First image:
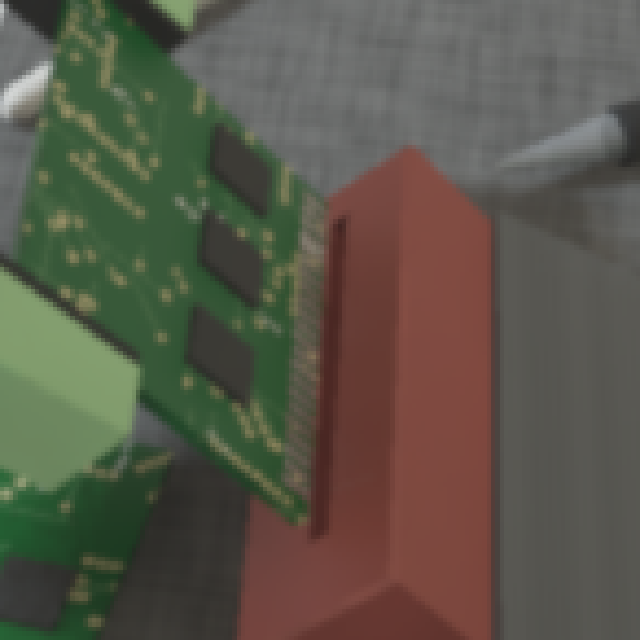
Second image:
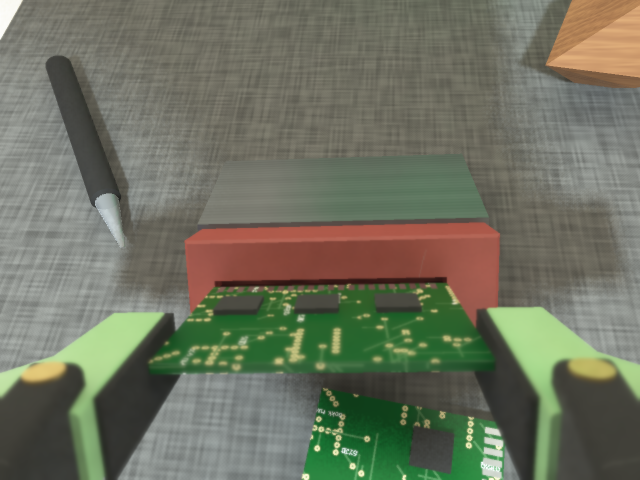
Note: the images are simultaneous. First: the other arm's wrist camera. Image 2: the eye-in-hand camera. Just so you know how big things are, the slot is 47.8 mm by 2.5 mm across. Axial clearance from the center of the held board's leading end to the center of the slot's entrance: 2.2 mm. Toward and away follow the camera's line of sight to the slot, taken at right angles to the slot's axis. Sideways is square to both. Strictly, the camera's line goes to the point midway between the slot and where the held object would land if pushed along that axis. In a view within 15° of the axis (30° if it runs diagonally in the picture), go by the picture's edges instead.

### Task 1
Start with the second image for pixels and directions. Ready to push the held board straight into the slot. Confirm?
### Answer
Yes. It's lined up and straight, so guide it straight in.
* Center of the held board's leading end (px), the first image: (314, 355)
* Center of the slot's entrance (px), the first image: (329, 367)
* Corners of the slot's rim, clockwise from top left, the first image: (331, 223), (347, 212), (327, 533), (308, 544)
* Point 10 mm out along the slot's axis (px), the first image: (264, 310)
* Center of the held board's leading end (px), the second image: (329, 288)
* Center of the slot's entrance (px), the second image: (329, 284)
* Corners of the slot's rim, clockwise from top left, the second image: (214, 281), (447, 277), (447, 288), (215, 292)
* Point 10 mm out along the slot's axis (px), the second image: (327, 299)
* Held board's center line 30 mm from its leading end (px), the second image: (321, 344)
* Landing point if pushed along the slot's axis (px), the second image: (329, 285)
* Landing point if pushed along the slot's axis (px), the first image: (328, 368)
